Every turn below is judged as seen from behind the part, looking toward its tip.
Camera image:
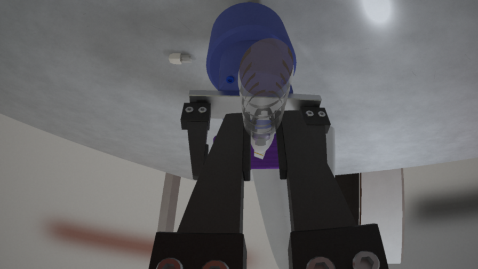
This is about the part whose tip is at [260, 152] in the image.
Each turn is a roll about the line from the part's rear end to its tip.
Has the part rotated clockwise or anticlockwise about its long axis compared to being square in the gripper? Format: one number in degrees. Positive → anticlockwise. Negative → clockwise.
-23
